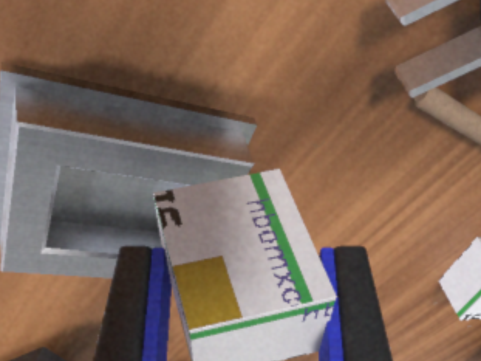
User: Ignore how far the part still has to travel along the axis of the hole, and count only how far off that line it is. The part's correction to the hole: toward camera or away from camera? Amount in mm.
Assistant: Away from camera, 7.7 mm.

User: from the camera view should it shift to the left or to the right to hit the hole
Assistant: to the left

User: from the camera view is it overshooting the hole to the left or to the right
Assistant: to the right

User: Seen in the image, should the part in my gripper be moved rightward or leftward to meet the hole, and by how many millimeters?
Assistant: Leftward, 15.4 mm

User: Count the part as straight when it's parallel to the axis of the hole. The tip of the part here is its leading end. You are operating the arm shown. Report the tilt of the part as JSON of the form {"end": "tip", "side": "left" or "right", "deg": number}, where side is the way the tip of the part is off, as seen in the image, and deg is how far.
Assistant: {"end": "tip", "side": "left", "deg": 1.8}

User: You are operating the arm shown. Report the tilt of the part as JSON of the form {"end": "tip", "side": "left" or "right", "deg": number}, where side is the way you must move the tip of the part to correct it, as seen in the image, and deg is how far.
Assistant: {"end": "tip", "side": "right", "deg": 1.8}

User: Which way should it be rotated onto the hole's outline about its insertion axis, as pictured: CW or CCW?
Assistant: CW

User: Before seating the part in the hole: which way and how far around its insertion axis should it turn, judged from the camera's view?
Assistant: clockwise 22.7°

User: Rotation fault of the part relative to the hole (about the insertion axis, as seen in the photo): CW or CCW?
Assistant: CCW
